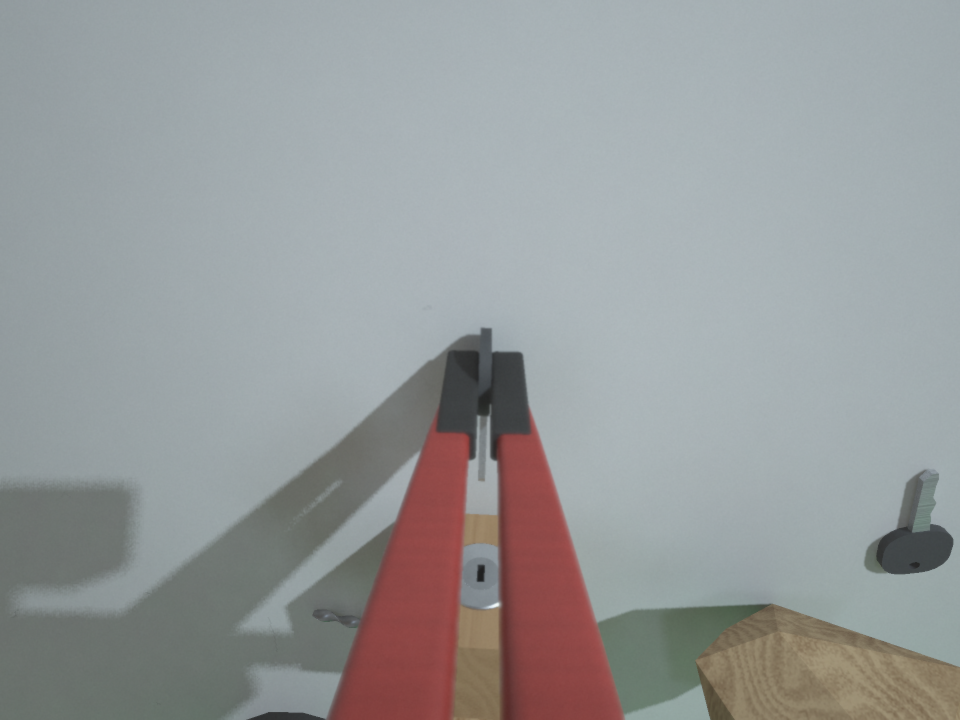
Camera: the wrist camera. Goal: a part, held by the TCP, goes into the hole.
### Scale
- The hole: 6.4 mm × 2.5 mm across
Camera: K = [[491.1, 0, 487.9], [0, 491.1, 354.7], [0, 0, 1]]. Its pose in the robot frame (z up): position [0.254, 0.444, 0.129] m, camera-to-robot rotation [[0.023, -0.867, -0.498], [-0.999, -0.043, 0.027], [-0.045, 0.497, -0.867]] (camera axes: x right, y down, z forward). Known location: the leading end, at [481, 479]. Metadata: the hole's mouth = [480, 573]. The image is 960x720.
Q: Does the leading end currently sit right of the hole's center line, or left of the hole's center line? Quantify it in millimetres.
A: 0.5 mm left
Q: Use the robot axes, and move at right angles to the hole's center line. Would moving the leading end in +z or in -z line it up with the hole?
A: +z
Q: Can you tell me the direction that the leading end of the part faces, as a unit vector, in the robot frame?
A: [-1.00, 0.01, 0.04]
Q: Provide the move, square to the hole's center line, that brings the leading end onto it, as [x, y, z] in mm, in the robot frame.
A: [0.0, -1.0, 12.5]
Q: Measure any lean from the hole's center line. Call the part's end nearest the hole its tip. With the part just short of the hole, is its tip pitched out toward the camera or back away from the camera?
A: Out toward the camera
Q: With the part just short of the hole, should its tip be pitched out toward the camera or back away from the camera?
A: Back away from the camera
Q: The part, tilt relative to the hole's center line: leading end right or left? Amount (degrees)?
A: 0 degrees
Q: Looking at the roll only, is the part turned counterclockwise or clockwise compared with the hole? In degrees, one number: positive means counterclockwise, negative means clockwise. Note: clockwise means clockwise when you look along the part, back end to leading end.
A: 2
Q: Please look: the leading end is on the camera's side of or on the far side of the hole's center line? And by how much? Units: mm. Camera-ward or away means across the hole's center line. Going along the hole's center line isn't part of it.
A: 12.5 mm to the far side
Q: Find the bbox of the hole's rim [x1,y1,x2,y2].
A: [476, 564, 485, 582]
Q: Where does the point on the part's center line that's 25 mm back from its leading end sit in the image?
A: [483, 413]
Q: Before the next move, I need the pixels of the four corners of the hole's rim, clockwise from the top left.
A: [477, 564], [485, 564], [484, 582], [476, 581]
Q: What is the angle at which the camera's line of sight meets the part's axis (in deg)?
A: 48
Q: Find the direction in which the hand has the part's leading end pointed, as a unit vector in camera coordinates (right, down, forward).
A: [-0.03, 0.89, 0.46]
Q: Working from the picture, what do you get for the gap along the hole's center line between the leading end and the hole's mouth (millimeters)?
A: 29.1
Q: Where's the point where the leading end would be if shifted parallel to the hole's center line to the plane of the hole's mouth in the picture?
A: [480, 541]
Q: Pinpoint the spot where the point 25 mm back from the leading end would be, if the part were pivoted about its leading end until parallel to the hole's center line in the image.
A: [482, 415]
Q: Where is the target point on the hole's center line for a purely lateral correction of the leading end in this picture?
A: [482, 509]
